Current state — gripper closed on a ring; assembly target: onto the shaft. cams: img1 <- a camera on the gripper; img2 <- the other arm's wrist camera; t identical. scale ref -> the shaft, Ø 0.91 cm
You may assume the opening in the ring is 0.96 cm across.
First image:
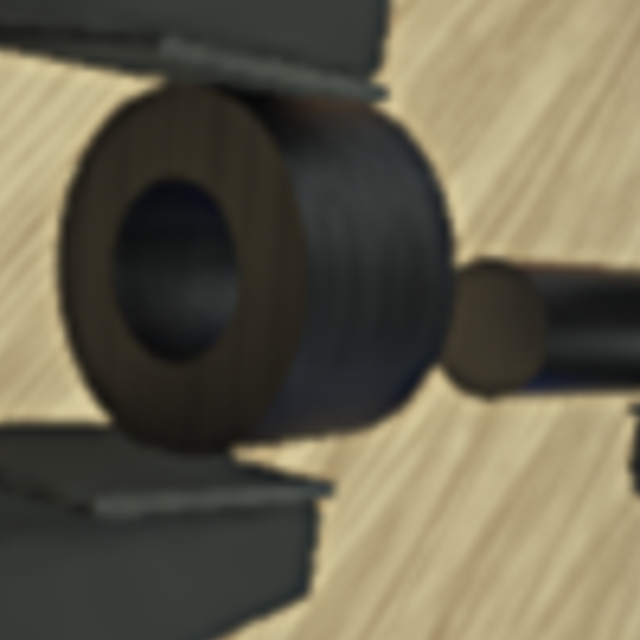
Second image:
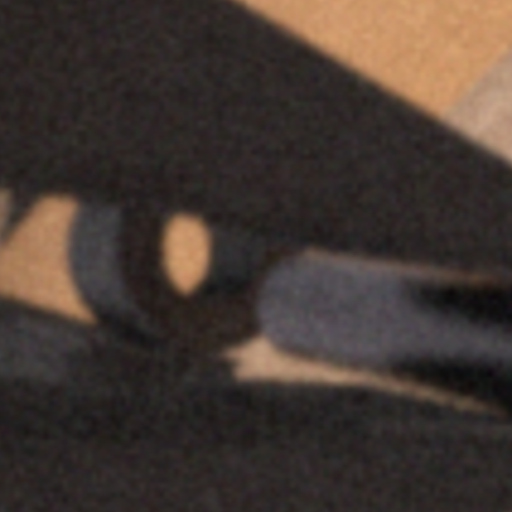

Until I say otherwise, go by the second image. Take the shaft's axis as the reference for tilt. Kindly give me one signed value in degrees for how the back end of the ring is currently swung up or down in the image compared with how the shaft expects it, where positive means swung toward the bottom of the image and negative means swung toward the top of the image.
+3.9°
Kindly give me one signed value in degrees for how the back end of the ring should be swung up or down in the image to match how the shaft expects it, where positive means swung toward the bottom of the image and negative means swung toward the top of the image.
-3.9°
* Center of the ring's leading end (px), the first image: [328, 264]
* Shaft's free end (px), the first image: [486, 328]
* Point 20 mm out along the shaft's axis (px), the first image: [276, 326]
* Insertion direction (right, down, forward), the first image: [0.61, 0.07, 0.79]
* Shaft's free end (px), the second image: [307, 307]
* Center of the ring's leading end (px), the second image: [215, 250]
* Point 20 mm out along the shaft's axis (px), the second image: [191, 284]
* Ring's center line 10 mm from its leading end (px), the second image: [168, 250]
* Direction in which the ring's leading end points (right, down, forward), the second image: [0.64, 0.01, -0.77]
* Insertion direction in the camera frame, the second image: [0.67, 0.08, -0.73]
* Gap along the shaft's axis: 16.5 mm
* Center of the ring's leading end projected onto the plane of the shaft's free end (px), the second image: [313, 264]
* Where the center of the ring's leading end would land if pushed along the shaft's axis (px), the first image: [496, 273]
